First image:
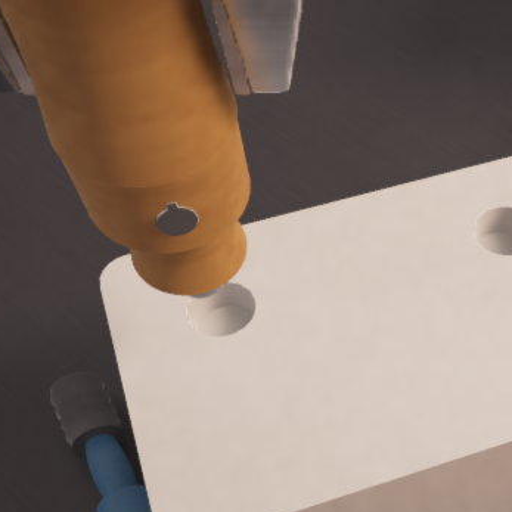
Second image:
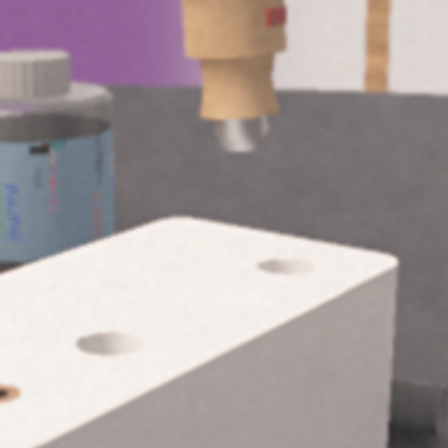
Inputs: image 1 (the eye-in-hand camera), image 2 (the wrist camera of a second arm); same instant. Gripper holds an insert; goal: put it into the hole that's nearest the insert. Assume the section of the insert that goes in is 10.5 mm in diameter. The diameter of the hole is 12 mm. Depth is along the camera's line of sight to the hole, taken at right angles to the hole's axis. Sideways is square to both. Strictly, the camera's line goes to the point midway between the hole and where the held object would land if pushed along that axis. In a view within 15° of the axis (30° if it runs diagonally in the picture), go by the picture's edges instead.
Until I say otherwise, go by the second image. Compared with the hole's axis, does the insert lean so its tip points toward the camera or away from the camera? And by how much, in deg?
toward, 1°
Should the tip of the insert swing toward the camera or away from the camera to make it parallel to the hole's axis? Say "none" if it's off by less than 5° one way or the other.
none
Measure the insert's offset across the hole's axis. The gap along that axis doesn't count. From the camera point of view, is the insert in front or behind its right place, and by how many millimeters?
Behind, 7.1 mm
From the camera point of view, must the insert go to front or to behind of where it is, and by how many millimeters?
To front, 7.1 mm
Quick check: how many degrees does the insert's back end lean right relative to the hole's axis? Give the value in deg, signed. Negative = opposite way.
-4
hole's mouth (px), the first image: (221, 308)
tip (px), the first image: (200, 278)
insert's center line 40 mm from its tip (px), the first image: (121, 51)
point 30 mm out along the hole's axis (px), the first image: (176, 184)
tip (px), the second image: (242, 148)
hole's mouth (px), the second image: (286, 266)
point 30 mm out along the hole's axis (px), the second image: (289, 118)
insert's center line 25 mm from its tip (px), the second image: (234, 24)
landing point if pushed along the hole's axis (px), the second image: (241, 255)
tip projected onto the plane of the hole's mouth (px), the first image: (231, 361)
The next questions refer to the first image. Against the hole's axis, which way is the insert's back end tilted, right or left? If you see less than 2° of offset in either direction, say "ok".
ok
